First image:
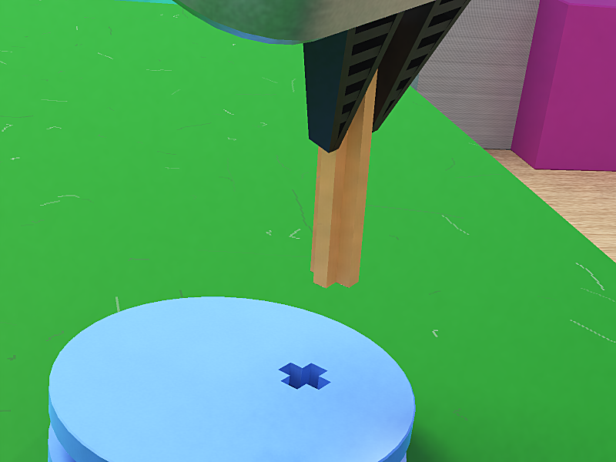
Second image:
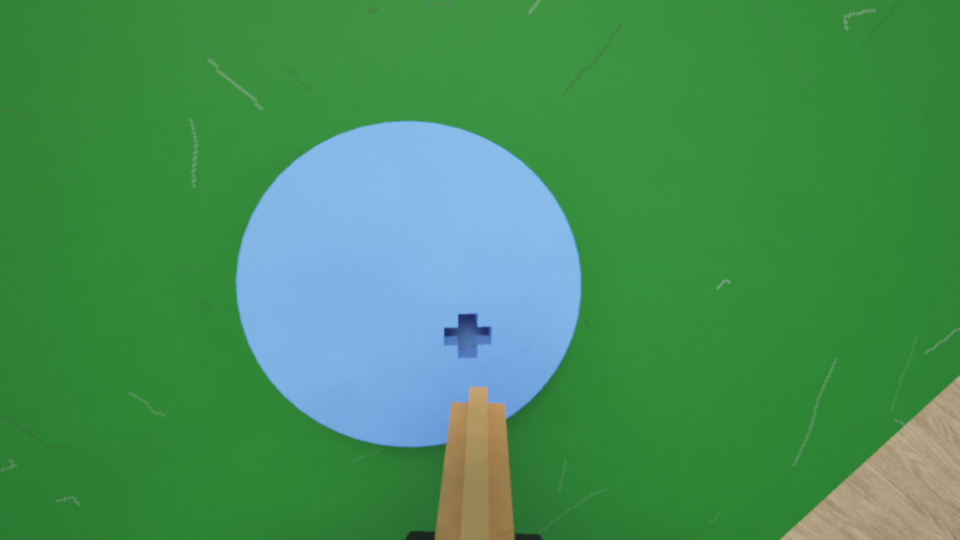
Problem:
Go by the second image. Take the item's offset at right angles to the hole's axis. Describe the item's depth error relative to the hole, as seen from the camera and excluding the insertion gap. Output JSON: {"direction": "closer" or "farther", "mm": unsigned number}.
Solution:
{"direction": "farther", "mm": 4.7}

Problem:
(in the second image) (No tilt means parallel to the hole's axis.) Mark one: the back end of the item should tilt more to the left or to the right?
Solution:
right

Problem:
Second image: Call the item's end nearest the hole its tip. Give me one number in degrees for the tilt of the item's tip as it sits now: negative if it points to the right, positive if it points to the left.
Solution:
-6°

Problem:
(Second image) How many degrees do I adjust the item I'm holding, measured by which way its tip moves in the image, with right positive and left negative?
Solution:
-6°
